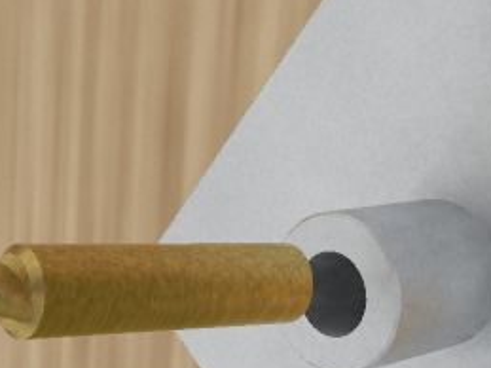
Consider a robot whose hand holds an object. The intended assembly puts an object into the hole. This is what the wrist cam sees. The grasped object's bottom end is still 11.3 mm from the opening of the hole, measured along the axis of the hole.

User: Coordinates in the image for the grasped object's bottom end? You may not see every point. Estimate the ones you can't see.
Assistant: [290, 282]
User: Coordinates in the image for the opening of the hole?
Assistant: [331, 294]
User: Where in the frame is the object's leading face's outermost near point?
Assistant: [312, 278]
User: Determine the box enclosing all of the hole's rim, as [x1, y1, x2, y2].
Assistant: [299, 251, 366, 337]
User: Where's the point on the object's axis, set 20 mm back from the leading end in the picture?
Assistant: [147, 287]
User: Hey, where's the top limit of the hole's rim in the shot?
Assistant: [323, 251]
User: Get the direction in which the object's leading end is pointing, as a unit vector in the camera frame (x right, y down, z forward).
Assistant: [0.72, -0.02, 0.69]
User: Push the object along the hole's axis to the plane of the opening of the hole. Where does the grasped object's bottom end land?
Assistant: [353, 271]
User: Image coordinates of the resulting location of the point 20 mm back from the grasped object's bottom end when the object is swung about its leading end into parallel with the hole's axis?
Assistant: [159, 307]
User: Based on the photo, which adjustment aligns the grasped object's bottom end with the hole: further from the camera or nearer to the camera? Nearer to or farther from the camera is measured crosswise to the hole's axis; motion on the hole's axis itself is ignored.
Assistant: further
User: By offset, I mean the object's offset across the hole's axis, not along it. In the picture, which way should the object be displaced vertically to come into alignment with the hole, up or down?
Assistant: Down
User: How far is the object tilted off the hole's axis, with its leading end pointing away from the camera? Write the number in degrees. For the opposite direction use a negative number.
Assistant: -4.0
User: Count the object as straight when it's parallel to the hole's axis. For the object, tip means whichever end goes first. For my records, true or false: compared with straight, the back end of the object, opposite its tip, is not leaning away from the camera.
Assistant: False
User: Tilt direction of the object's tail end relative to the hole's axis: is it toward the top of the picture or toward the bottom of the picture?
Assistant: up
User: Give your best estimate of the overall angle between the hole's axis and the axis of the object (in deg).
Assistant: 7.4
